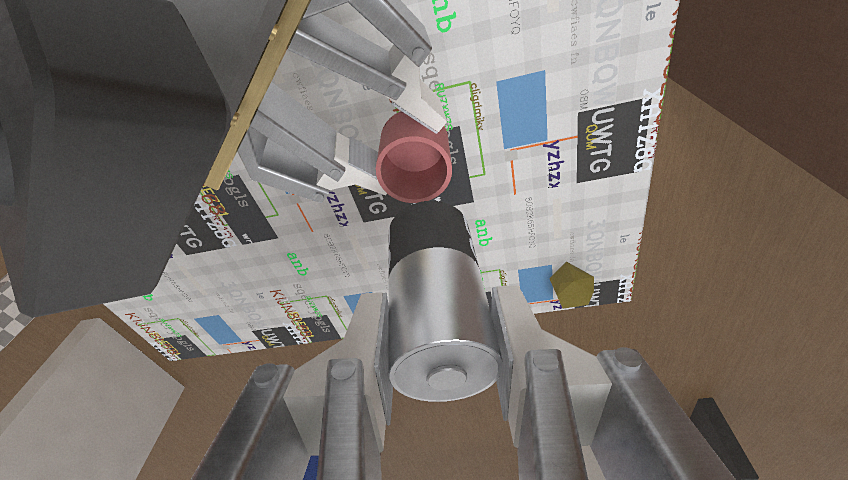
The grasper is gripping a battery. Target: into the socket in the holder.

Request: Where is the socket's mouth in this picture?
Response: (413, 171)
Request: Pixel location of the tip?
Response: (428, 233)
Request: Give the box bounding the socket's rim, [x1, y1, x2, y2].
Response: [380, 141, 447, 199]
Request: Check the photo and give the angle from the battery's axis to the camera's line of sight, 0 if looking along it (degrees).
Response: 40°
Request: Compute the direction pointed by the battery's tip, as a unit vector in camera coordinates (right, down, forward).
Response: [-0.07, -0.66, 0.75]
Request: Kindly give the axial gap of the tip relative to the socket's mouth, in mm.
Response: 42.0 mm
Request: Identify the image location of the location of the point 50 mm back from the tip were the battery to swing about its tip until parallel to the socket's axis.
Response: (433, 376)
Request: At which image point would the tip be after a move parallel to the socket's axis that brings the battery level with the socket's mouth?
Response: (426, 166)
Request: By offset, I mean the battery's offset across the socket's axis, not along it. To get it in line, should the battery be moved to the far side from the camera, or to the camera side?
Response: To the far side from the camera, 2.5 mm.
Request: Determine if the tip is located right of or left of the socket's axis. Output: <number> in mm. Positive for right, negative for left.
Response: 5.1
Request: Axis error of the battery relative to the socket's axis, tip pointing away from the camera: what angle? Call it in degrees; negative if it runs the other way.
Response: 0
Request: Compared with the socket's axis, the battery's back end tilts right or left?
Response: Right
